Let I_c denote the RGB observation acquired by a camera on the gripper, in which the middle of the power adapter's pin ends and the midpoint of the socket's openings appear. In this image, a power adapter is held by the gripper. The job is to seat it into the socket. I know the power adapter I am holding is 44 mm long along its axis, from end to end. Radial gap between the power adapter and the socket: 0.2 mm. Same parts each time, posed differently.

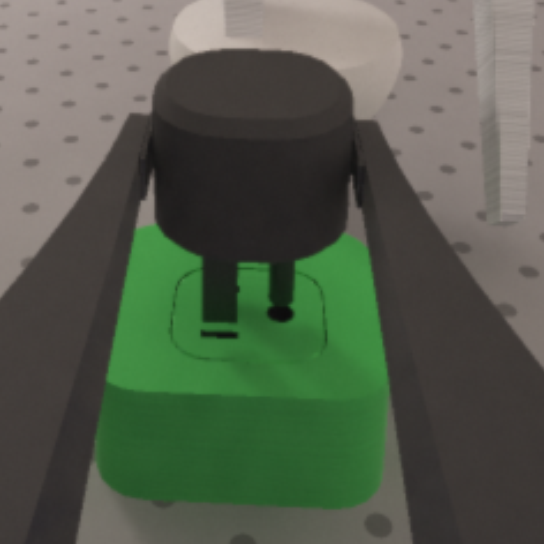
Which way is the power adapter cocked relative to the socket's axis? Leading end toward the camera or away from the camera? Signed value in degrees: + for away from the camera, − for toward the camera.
0
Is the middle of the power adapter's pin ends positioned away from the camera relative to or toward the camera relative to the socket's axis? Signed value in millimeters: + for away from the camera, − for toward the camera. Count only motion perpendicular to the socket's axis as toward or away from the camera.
0.0
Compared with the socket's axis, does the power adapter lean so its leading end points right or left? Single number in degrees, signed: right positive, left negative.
0
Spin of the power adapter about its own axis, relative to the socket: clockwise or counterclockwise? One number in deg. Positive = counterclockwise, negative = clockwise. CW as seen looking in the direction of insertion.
0
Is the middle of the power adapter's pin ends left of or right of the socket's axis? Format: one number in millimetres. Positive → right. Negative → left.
0.0
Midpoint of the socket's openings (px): (248, 311)

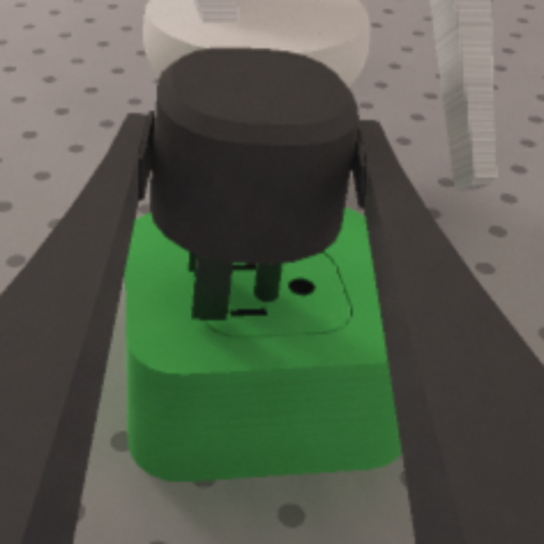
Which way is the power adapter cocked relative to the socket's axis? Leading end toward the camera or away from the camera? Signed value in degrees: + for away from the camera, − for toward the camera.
1
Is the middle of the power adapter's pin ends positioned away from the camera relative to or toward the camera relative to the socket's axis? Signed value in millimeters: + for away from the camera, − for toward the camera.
-3.3
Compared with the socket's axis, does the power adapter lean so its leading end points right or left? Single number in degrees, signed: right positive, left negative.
-4
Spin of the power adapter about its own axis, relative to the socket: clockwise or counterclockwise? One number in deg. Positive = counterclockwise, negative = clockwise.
-2
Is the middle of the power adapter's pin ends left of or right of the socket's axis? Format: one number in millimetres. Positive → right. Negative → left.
-6.7
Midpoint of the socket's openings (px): (270, 288)

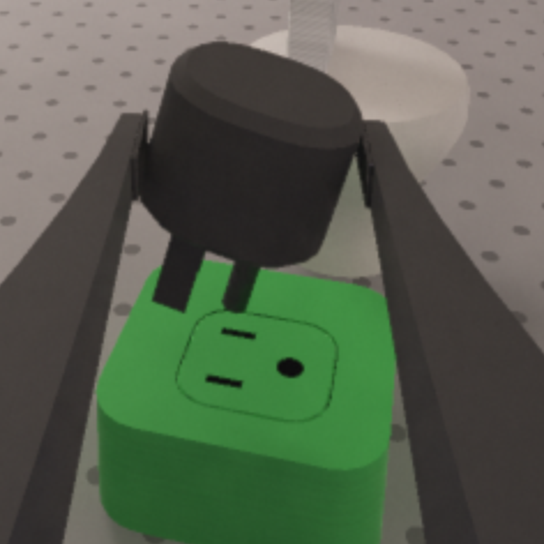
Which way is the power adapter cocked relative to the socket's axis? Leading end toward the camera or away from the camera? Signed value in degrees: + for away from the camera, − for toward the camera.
-2
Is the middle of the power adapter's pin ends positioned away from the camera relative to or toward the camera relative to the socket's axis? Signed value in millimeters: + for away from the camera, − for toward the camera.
1.2
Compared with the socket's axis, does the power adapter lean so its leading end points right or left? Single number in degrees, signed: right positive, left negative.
-15
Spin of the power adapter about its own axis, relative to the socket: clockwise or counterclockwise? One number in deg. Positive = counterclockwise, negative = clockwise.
2
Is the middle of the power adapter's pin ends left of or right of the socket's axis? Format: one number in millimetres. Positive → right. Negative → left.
-10.5
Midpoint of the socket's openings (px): (258, 361)

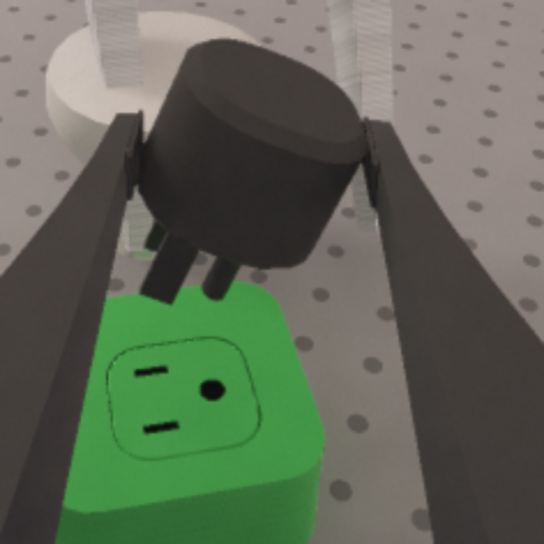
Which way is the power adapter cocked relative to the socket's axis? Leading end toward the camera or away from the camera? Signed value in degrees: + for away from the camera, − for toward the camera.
-5
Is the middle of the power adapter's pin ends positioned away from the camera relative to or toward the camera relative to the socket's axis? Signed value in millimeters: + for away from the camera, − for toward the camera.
3.0
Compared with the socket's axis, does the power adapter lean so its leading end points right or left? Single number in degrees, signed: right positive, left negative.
-21
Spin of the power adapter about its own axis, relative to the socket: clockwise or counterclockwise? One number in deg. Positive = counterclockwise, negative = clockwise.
-13
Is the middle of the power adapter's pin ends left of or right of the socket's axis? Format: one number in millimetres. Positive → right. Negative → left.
-0.5
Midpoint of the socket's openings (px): (182, 394)

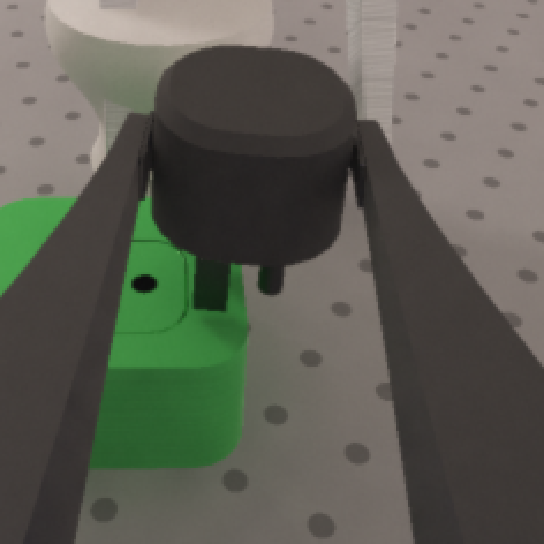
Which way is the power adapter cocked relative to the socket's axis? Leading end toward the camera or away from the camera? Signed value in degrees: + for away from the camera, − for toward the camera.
4
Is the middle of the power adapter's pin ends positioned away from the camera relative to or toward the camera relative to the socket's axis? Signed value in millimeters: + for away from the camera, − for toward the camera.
-1.3
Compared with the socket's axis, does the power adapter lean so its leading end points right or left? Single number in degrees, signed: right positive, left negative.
-2
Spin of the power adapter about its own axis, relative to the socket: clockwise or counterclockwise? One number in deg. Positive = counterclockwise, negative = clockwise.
-5
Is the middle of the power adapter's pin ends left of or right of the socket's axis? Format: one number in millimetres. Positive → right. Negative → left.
23.5
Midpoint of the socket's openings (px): (113, 283)

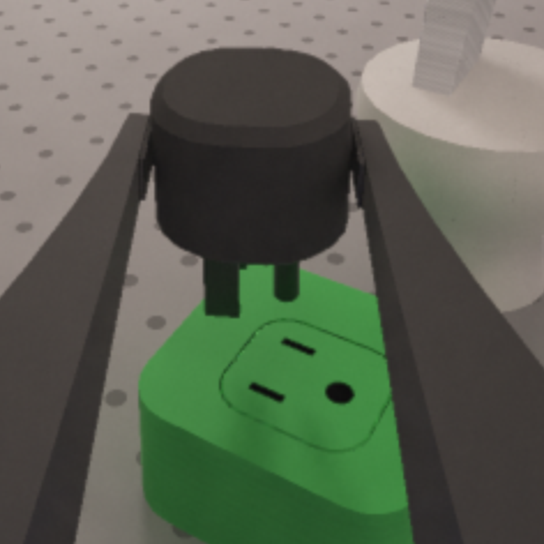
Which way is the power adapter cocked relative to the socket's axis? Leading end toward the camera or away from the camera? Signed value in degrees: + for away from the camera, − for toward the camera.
2
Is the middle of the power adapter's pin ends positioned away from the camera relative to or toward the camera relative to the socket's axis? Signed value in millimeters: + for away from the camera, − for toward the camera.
10.2
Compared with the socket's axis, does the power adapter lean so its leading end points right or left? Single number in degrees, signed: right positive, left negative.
1
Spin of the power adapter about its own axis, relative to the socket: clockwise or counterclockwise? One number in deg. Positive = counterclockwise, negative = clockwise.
23
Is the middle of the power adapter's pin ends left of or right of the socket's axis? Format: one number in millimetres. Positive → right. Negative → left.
-10.2
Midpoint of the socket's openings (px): (309, 379)
